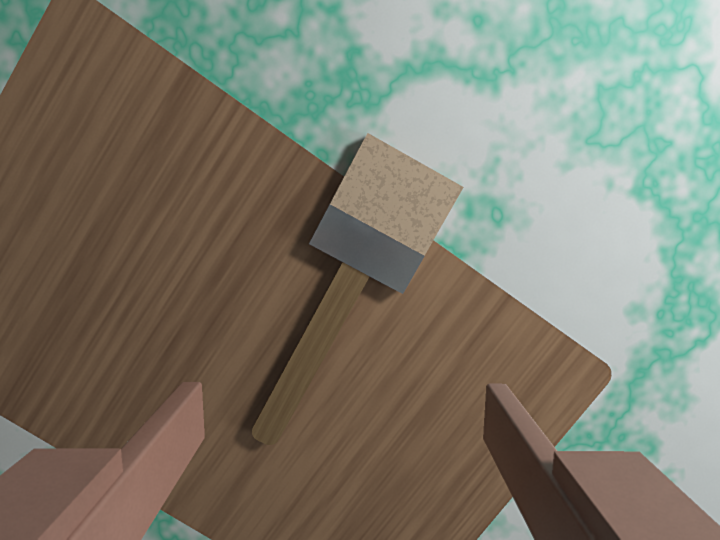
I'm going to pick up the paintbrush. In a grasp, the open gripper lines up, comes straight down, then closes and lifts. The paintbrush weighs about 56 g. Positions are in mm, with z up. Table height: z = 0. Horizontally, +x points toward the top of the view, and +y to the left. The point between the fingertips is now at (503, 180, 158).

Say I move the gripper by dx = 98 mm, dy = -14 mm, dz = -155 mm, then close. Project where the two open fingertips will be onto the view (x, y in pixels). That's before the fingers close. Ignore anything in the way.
(308, 122) and (441, 124)

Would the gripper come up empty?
Yes

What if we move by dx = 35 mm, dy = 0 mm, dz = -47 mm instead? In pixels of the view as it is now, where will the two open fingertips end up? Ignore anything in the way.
(241, 259) and (452, 260)

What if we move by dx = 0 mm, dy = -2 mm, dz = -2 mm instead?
(214, 407) and (490, 408)
